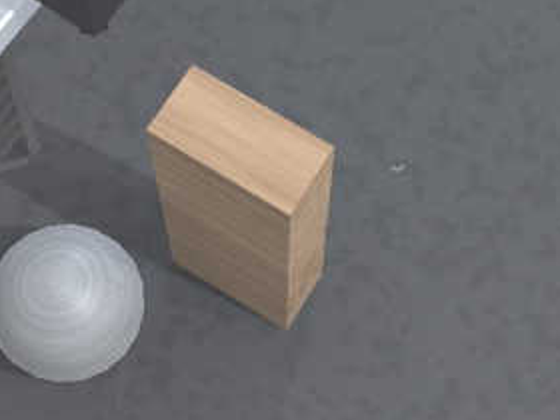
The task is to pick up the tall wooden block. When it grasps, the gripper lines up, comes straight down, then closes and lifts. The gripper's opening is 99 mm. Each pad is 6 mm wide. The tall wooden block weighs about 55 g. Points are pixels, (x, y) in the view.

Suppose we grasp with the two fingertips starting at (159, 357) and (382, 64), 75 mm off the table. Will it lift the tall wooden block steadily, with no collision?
Yes
